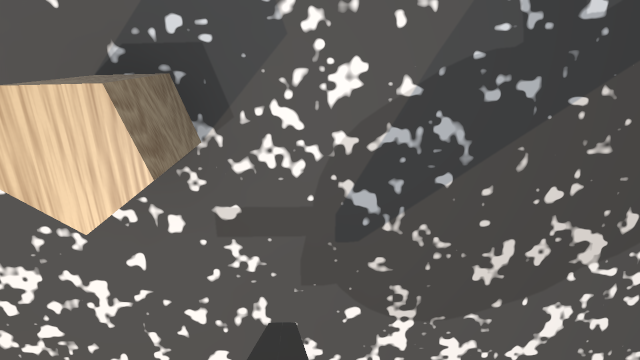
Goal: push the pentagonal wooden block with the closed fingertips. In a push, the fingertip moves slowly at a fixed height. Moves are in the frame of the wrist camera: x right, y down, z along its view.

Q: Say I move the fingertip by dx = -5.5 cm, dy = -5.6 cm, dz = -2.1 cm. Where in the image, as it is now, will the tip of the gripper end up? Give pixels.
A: (58, 145)

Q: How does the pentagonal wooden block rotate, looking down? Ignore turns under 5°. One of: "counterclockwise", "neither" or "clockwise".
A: clockwise
